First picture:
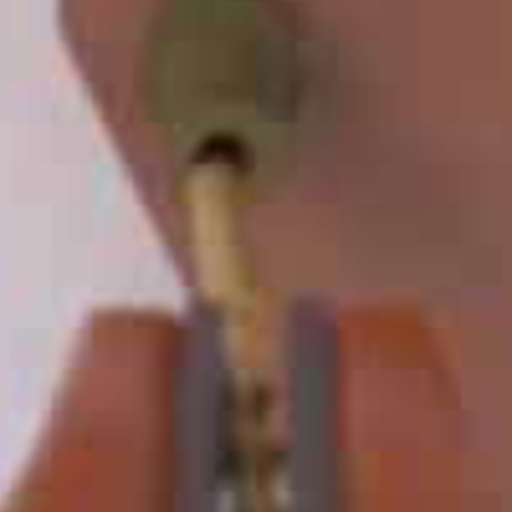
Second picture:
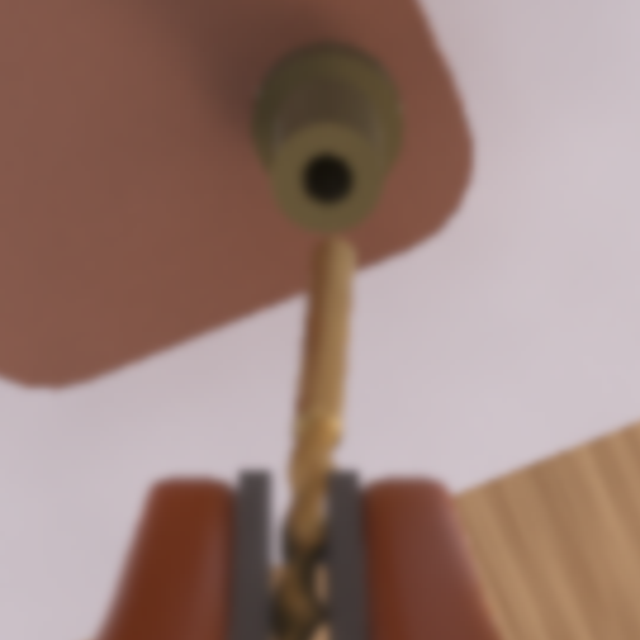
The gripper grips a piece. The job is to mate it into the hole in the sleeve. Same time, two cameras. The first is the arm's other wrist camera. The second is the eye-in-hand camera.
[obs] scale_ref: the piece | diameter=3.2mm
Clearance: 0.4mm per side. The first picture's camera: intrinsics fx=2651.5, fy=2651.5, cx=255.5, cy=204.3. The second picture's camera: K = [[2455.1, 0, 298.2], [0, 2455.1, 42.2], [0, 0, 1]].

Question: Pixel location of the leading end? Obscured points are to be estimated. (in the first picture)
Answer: (216, 184)

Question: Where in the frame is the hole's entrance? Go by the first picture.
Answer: (224, 161)

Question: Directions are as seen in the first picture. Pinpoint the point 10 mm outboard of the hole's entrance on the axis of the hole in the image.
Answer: (224, 219)

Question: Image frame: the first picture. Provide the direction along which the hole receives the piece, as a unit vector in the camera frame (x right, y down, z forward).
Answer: [-0.01, -0.40, 0.92]

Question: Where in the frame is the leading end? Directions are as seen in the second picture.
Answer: (333, 256)

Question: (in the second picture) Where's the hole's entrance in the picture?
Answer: (327, 178)

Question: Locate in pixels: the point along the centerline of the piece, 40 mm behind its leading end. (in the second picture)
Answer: (306, 542)

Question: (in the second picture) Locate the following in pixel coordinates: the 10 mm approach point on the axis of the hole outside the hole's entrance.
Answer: (326, 214)

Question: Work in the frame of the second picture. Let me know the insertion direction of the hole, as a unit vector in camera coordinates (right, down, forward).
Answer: [0.01, -0.20, 0.98]

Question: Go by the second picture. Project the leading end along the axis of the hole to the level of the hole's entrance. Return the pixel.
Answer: (333, 215)

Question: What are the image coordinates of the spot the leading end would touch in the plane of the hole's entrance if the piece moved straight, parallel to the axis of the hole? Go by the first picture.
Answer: (216, 121)

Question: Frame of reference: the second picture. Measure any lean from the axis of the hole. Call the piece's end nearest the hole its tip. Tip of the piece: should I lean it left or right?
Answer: Left.

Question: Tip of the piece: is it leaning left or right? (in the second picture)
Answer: Right.

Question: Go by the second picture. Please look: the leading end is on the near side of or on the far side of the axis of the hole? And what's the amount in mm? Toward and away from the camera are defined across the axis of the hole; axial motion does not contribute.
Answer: far side, 3 mm

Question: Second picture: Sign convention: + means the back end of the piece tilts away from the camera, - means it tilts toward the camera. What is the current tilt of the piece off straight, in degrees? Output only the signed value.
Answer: +8

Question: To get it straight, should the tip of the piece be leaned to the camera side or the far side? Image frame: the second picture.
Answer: Lean it 8° to the far side.
